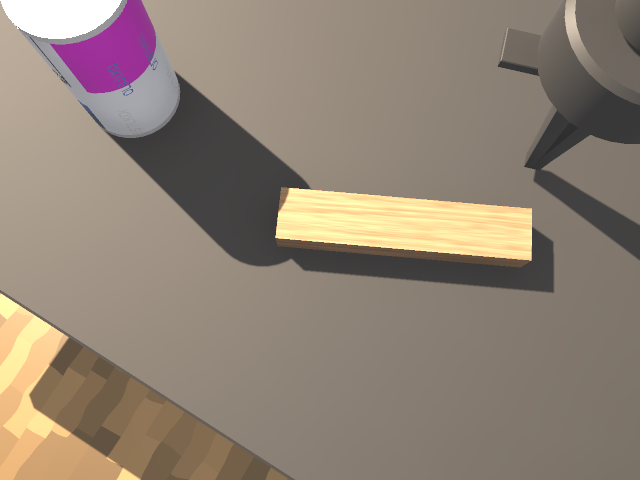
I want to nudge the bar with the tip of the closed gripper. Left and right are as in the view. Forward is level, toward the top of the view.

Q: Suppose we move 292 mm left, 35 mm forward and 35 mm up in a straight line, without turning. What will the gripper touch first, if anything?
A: The can
